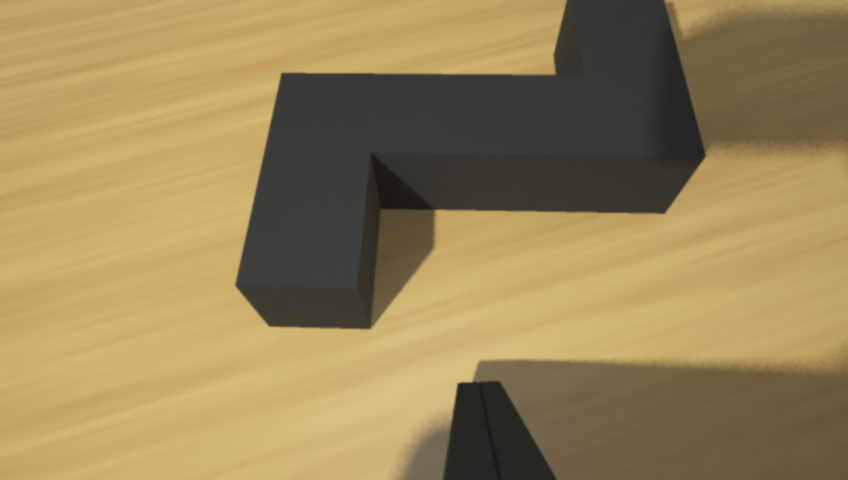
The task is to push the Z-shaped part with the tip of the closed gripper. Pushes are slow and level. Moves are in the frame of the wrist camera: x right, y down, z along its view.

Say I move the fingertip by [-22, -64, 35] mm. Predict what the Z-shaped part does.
It slides, and turns clockwise by about 20° (seen from above).

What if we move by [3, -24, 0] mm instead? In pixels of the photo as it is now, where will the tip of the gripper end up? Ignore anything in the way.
[493, 287]
